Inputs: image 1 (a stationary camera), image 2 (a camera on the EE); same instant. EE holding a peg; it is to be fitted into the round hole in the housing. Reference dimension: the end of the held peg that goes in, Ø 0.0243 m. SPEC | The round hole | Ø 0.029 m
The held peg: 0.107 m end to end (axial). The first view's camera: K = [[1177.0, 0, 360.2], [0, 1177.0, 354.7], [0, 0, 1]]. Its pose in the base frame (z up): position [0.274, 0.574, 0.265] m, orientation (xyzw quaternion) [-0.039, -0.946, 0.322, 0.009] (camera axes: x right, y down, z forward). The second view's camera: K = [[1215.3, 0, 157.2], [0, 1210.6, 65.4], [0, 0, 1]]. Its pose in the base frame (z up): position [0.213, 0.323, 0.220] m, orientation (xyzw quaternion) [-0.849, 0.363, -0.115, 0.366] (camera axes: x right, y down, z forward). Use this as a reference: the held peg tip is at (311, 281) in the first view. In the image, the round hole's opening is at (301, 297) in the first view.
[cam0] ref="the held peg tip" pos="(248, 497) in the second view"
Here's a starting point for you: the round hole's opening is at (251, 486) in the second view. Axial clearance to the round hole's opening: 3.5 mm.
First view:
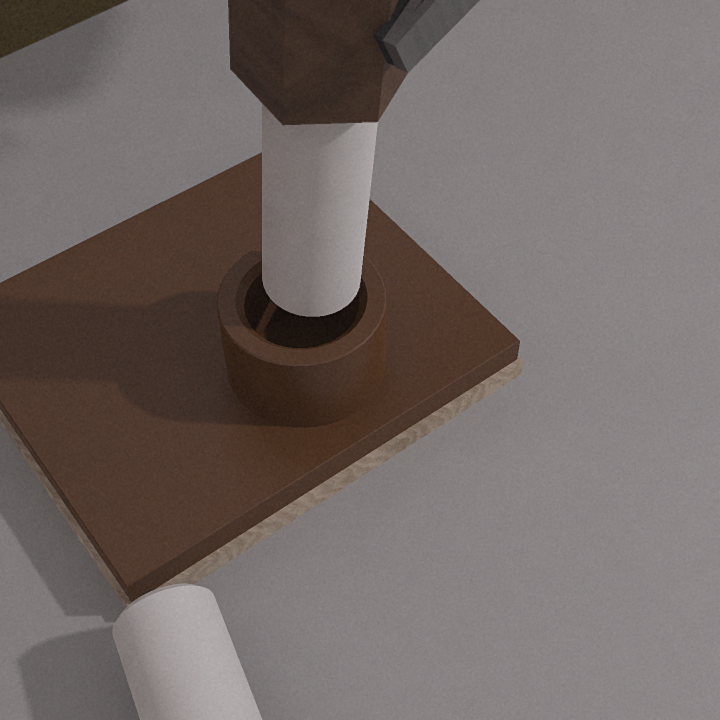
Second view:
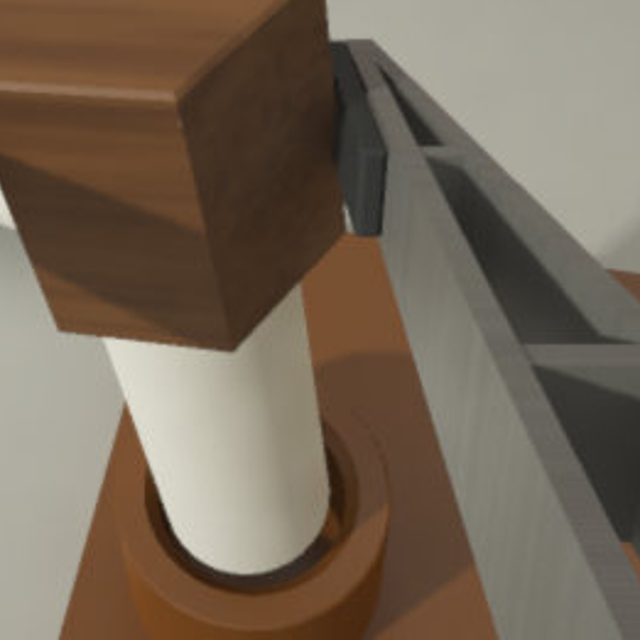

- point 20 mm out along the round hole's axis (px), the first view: (297, 242)
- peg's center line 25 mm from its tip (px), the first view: (314, 214)
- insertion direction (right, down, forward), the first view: [0.01, 0.61, 0.79]
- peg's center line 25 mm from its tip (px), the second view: (227, 415)
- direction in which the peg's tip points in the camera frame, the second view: [0.16, 0.69, 0.70]
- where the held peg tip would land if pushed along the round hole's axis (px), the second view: (248, 507)
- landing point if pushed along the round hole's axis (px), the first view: (311, 290)

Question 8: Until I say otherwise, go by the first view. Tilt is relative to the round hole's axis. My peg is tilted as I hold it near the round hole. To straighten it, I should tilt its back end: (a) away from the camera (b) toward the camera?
a

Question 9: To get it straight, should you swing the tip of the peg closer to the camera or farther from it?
closer

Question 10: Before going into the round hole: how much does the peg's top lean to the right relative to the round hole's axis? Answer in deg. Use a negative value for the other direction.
4.0

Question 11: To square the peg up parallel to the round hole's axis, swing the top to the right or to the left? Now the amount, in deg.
4.0° left

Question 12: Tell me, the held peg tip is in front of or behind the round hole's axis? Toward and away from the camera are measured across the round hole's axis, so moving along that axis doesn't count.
behind

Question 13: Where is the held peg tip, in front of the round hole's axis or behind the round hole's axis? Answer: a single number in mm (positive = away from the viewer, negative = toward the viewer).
2
